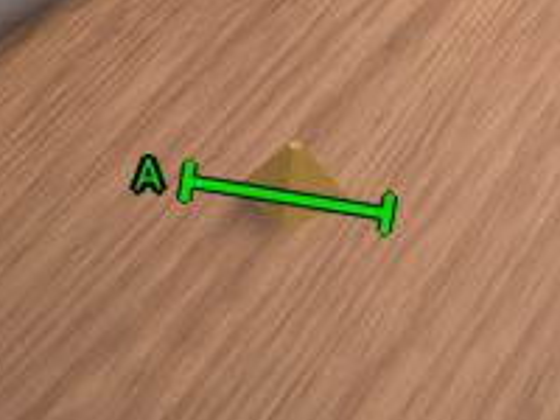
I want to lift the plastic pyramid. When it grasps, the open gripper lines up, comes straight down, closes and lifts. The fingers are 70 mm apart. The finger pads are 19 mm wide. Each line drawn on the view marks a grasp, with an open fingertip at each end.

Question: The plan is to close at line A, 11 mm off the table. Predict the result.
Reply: It slips out of the fingers as they lift.
